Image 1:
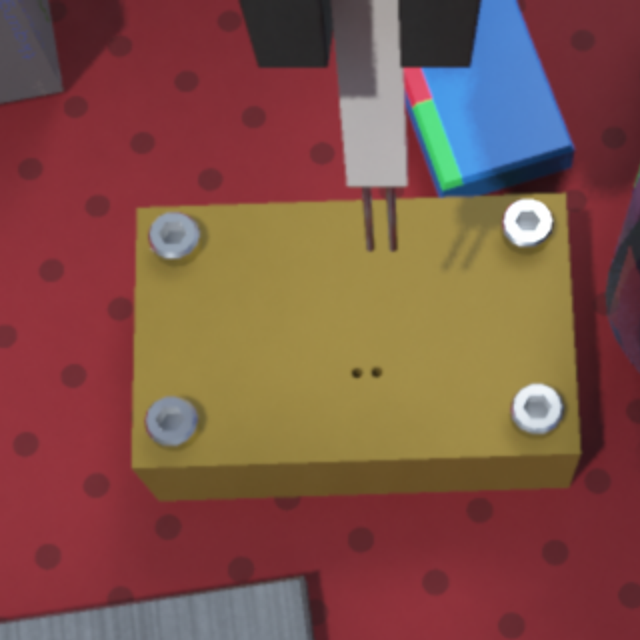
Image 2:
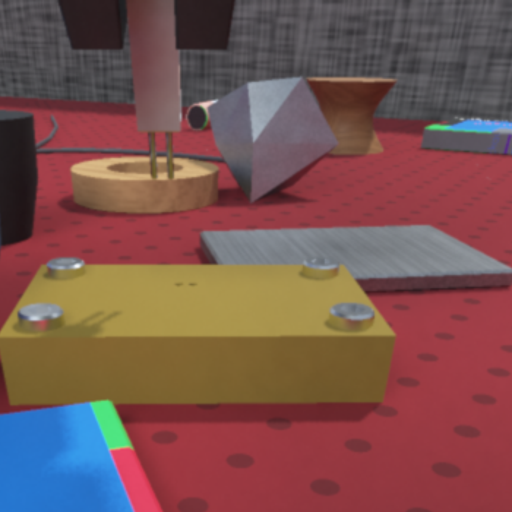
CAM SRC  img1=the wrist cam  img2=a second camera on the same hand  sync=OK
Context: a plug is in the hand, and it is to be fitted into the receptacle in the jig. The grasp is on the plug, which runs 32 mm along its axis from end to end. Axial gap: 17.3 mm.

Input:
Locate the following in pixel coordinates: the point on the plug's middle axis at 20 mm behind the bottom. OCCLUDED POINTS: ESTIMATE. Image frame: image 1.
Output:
[369, 34]
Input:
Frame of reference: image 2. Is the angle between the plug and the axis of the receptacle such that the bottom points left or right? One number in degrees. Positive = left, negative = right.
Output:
-1
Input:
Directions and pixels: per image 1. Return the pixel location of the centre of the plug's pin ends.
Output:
[382, 249]
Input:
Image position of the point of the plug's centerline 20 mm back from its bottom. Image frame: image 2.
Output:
[153, 20]
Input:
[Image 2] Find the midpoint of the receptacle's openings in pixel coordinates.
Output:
[185, 284]
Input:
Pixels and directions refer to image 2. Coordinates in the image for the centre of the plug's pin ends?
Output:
[162, 177]
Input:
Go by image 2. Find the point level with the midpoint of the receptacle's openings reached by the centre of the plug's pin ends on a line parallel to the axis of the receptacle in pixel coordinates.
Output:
[166, 292]
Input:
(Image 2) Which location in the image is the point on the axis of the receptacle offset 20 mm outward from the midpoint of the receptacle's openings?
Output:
[184, 152]
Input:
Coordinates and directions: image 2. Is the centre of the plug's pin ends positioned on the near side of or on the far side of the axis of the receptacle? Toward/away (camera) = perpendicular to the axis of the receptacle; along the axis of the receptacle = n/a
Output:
Near side
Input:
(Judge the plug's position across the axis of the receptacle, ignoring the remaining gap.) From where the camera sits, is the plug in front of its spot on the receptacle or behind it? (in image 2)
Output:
in front
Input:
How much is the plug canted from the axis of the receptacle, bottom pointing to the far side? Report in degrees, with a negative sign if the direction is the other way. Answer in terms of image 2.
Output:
22
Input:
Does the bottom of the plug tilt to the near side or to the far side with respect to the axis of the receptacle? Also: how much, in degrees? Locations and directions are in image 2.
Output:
Far side, 22°
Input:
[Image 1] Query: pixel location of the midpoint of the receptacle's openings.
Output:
[366, 372]
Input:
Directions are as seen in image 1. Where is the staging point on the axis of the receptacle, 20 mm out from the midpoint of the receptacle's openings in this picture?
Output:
[349, 270]
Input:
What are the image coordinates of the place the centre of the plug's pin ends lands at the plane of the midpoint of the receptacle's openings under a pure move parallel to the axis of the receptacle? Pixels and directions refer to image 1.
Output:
[391, 339]
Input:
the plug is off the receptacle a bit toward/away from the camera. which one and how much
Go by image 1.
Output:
away, 4.1 mm
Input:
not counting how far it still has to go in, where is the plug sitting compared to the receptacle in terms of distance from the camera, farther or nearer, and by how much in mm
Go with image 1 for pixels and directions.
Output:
farther, 4.1 mm
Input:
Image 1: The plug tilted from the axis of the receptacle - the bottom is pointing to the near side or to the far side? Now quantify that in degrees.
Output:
Near side, 22°
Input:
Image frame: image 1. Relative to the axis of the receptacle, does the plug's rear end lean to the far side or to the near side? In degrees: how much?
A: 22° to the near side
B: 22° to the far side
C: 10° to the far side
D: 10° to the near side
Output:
B
